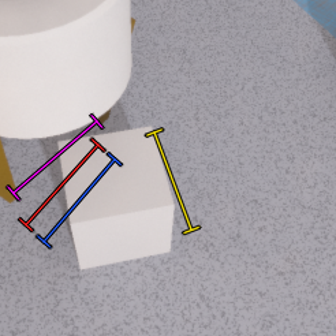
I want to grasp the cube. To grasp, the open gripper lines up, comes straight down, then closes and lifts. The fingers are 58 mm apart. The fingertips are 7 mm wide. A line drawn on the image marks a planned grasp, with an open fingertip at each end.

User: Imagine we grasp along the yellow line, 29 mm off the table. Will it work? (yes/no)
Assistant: no
